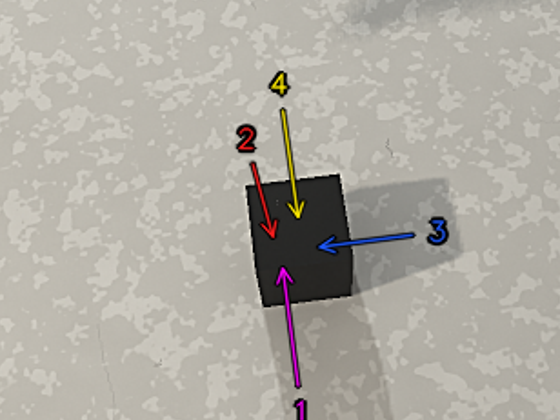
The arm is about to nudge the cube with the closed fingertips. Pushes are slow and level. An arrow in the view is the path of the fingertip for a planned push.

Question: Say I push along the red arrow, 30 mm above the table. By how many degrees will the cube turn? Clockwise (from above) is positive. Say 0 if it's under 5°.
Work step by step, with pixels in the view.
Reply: The push goes from (252, 163) to (272, 236).
In the view, it goes mostly down.
The center of mass is at (300, 242). Projected to the push's height, it's at (299, 232).
The push's line passes left of the center of mass.
Pushing down, left of the center of mass, turns it counterclockwise.
Answer: -31
